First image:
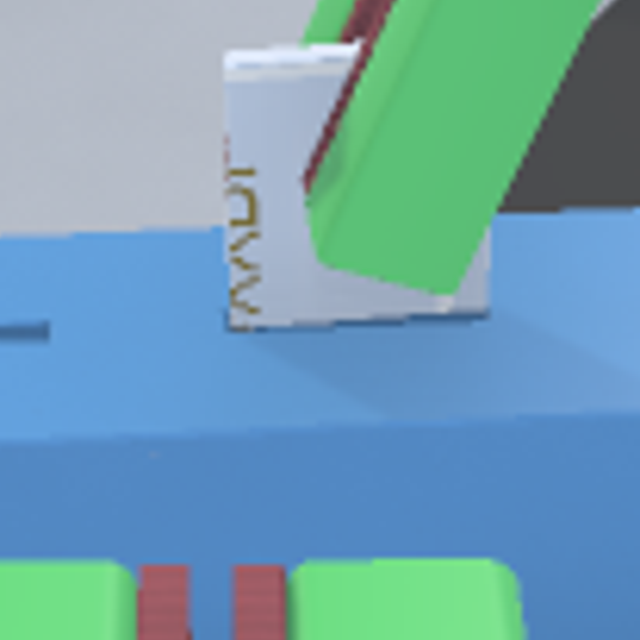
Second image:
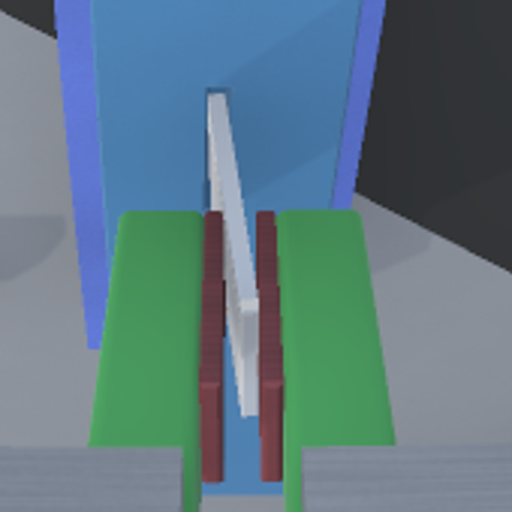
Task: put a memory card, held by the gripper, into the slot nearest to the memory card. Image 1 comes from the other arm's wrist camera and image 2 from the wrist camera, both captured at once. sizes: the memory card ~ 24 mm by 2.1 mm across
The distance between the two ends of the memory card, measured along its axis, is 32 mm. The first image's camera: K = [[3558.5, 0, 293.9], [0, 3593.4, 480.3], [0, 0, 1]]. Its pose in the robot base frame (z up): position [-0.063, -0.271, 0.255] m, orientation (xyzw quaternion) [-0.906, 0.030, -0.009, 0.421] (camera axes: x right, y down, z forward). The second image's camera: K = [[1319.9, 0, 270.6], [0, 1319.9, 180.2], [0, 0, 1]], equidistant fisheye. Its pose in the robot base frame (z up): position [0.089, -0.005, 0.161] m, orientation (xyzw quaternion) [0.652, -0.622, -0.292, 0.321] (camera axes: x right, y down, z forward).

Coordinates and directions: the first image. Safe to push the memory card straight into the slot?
Not yet. Swing the memory card's rear end 7.3 degrees away from the viewer, pivoting on its leading end. Turn it 2.4 degrees clockwise, as seen from its rear end. Then guide it straight in.
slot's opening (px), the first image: (356, 316)
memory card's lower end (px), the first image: (358, 312)
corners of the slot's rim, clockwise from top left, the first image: (225, 313), (485, 301), (488, 318), (226, 330)
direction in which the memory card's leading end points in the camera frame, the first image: [0.01, 0.68, 0.74]
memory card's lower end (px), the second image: (217, 154)
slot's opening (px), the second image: (217, 153)
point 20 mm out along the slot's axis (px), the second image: (216, 280)
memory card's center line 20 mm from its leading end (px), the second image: (237, 282)
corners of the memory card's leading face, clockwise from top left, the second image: (207, 93), (224, 92), (226, 209), (211, 210)
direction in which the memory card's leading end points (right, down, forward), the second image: [-0.14, -0.78, 0.61]
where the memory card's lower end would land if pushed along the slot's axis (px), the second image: (217, 152)
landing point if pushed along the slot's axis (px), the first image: (358, 316)
